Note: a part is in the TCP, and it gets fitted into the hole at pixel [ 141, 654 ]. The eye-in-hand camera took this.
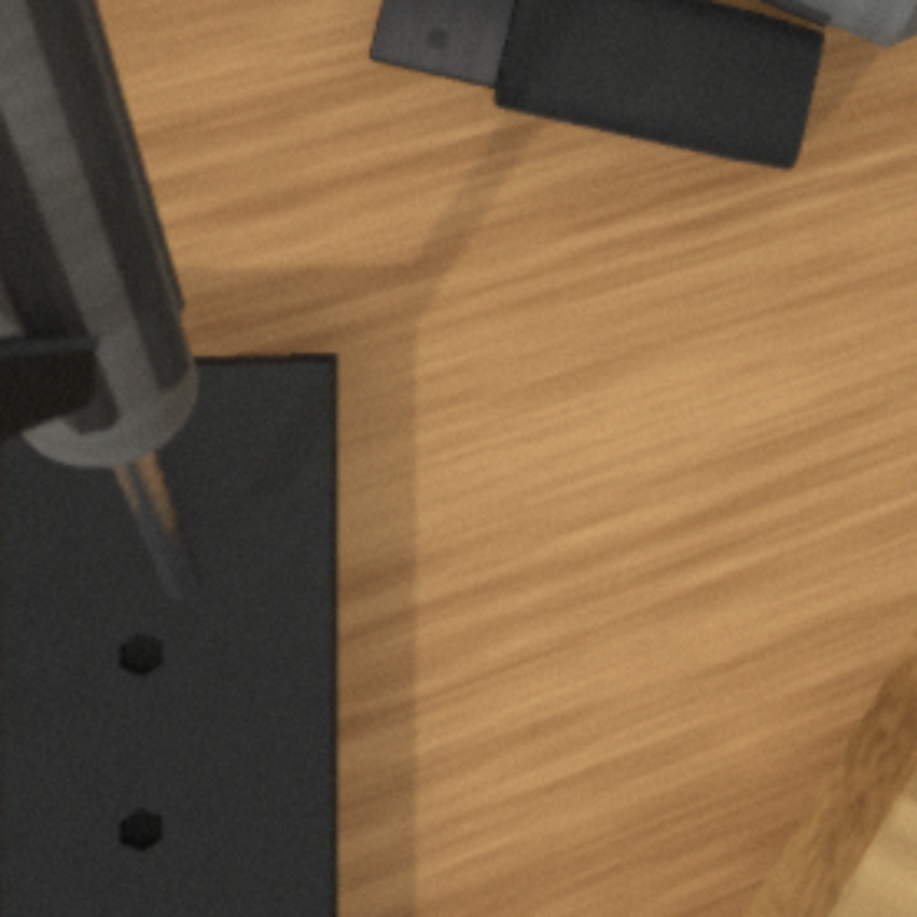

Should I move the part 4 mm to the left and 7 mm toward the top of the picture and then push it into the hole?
Not yet. That move goes the wrong way. Tilt the part's rear end 32 degrees toward the bottom of the picture, pivoting on its leading end. Shift the part 4 mm to the left and 7 mm toward the bottom of the picture. Then push it straight in.
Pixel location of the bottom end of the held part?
(185, 586)
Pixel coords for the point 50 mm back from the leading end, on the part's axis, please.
(84, 333)
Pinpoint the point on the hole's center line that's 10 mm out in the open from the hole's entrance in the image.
(124, 682)
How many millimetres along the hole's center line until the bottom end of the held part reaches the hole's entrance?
Can't tell exactly when looking along the axis: about 0 to 10 mm. A look from the side would help.
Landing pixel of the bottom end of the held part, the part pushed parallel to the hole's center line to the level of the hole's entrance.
(191, 575)
